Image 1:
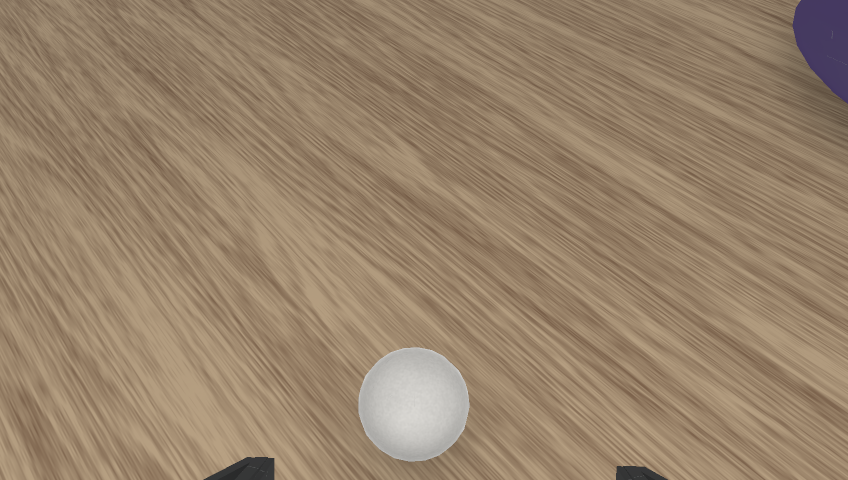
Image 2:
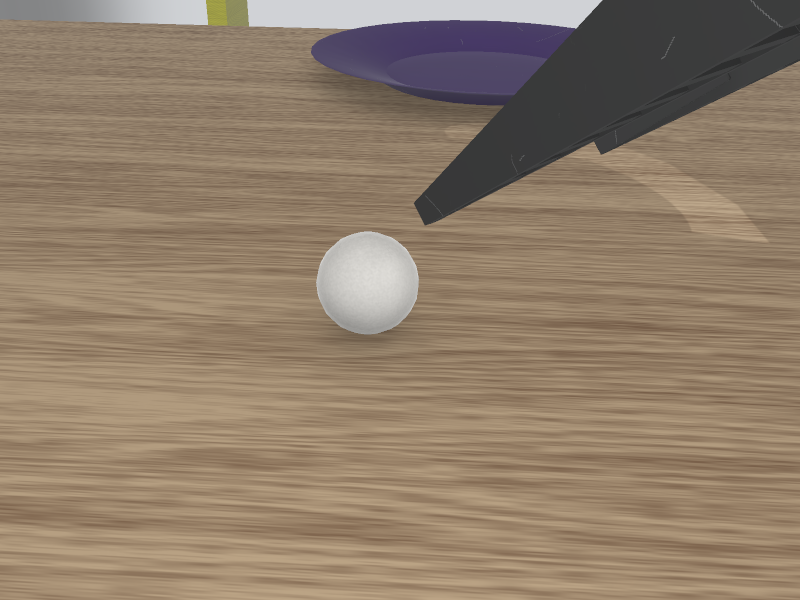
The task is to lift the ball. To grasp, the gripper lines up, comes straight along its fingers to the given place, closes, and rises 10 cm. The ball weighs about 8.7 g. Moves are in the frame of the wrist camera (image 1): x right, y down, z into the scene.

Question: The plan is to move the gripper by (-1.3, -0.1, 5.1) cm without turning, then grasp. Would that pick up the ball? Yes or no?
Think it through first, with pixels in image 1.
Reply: Open fingertips: (265, 404) and (513, 409)
Their height above the table: 2.5 cm
Way in: clear.
The fingers overlap it by 0.2 cm from their tips.
They meet a corner or a slope.
That's too steep for friction to hold.
Answer: No
